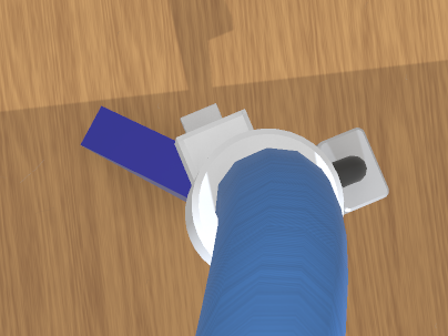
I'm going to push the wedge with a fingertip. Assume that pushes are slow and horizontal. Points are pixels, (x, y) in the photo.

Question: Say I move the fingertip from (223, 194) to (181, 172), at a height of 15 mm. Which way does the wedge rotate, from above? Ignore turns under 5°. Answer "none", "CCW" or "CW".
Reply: none
